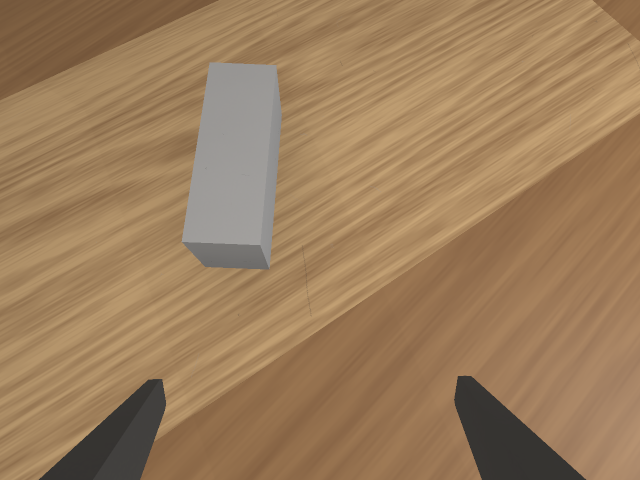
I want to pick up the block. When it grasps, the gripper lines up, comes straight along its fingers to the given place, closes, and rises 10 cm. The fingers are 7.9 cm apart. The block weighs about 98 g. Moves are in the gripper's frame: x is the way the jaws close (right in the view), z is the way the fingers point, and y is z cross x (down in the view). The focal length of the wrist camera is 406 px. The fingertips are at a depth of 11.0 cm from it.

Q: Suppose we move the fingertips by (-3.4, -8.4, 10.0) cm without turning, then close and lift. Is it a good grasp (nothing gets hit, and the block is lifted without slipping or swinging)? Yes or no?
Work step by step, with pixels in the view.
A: Open fingertips: (137, 65) and (324, 66)
Their height above the table: 5.4 cm
Way in: clear.
Between the pads: nothing. They close 1.6 cm short of it.
Answer: No

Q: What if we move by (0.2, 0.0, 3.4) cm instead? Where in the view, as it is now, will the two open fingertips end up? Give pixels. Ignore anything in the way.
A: (201, 322) and (428, 320)

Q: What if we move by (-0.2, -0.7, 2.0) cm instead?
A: (177, 328) and (431, 326)

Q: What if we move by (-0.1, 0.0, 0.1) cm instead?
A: (163, 389) and (452, 385)

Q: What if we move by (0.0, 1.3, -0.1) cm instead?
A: (169, 431) and (451, 428)

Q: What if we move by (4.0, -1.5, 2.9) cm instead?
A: (311, 290) and (551, 288)

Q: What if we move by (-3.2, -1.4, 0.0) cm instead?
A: (30, 348) and (340, 346)

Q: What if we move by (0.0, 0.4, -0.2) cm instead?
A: (164, 408) and (455, 405)
